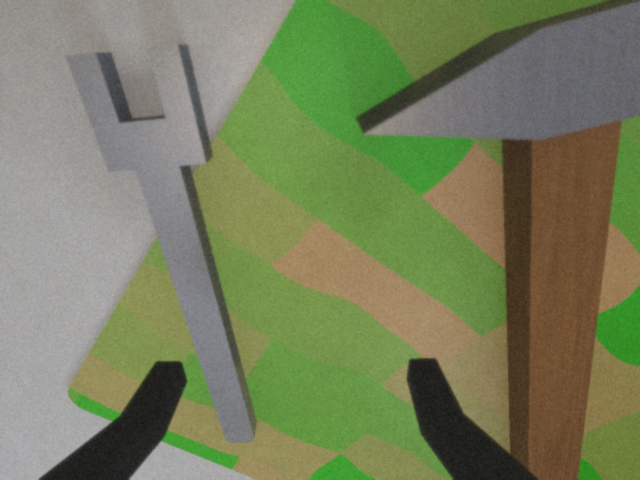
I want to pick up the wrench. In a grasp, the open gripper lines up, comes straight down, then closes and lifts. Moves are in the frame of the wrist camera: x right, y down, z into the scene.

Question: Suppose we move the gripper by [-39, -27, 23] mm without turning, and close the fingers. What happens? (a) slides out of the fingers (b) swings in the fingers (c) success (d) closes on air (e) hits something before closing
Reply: c
